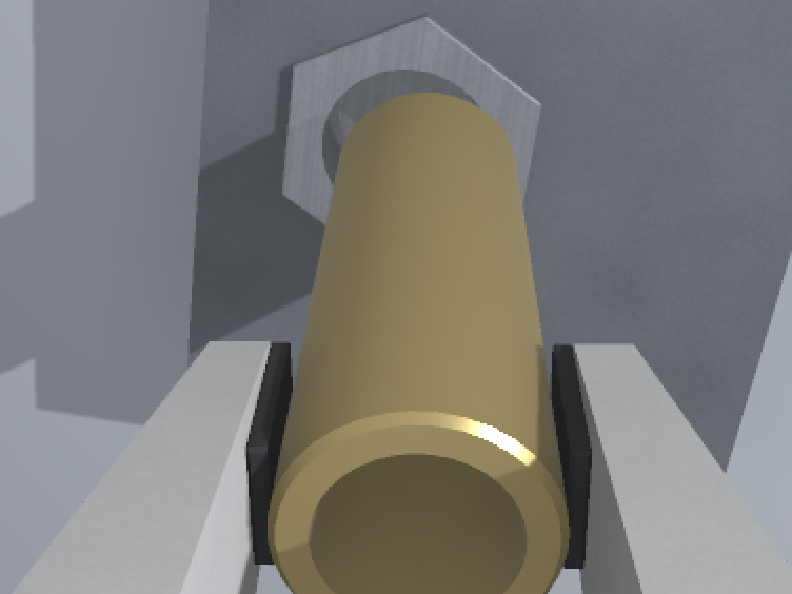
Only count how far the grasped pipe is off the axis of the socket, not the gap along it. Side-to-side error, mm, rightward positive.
4 mm

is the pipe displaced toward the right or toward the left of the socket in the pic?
toward the right

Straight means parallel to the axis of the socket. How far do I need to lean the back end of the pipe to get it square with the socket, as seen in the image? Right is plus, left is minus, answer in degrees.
-4.2°

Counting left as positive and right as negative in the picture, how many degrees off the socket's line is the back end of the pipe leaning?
-4.2°

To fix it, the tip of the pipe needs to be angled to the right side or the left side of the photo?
It needs to be angled to the right side.

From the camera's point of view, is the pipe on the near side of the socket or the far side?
The near side.

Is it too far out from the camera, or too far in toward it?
Too far in toward the camera, 1 mm.
